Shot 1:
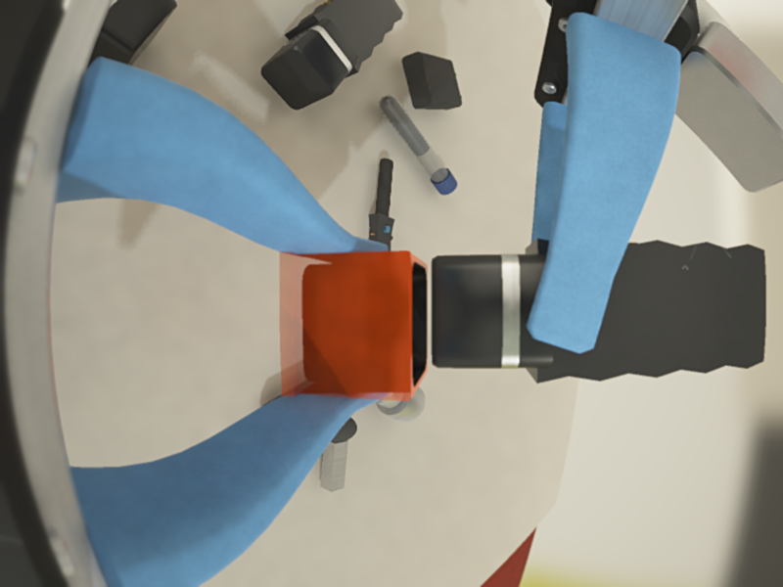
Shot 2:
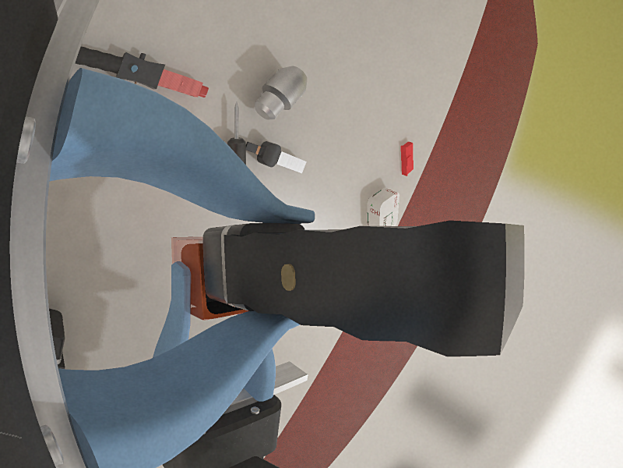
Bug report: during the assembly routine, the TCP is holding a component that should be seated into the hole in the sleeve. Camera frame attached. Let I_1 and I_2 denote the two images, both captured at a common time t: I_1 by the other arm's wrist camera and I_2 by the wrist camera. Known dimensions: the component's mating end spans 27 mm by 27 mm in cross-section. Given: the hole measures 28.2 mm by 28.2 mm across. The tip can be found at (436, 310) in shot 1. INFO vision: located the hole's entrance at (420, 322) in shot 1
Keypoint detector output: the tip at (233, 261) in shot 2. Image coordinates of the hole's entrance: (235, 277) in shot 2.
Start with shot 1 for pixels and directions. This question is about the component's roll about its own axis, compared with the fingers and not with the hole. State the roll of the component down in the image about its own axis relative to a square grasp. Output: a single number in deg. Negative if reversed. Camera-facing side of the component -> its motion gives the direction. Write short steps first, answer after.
Across its tip, its midline runs from (435, 261) to (436, 359)
Square in the fingers, that would run from (435, 262) to (436, 359)
So it's rolled about 2° down in the image
Answer: 2
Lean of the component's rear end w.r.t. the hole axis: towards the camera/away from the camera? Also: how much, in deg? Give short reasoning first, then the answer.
If it were straight, the component would be seen about 85° from end-on
It's seen about 85° from end-on
Its rear end leans 85 - 85 = 0°
Answer: 0 deg
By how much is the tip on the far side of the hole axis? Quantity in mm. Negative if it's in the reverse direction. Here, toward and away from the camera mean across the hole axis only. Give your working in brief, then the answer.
Shot 1: tip at (436, 310), hole at (420, 322)
Shot 2: tip at (233, 261), hole at (235, 277)
Let g be the gap along the axis, d the offset away from shot 1's camera, and s the offset downward in shot 1
s ≈ -2.9 mm
In shot 1 it looks 4.0 mm out along the axis: 0.99 g + 0.13 d = 4.0
In shot 2 it looks -5.7 mm across the axis (down is positive): -0.98 d - 0.18 s = -5.7
Solving: g = 3.2 mm, d = 6.3 mm
Answer: 6.3
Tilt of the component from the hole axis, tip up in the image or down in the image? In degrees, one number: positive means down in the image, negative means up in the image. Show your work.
Tip at (436, 310)
50 mm back along its center line: (619, 308)
If it were straight, that would be at (619, 309)
The difference has a component of 0.6 px up in the image
At about 3.75 px/mm, that's 0.6 / 3.75 = 0.2 mm
Its rear end leans asin(0.2 / 50) = 0° that way
Answer: 0
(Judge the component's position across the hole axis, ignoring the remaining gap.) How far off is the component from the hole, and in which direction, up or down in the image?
2.9 mm up
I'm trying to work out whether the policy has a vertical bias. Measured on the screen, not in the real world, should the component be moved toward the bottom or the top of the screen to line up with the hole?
Bottom
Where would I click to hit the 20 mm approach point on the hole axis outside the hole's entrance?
(502, 322)
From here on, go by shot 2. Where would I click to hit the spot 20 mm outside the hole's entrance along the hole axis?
(263, 281)
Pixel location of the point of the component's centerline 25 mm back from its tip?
(271, 264)
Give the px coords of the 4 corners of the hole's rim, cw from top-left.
(202, 243), (261, 241), (264, 305), (207, 316)
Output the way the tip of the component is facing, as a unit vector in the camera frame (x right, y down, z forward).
[-0.70, 0.03, 0.71]
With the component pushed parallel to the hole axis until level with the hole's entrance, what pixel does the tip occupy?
(229, 261)
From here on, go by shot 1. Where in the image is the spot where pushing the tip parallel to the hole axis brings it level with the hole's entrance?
(423, 310)
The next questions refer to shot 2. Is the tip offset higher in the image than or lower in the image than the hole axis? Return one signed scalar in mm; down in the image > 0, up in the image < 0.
-5.9
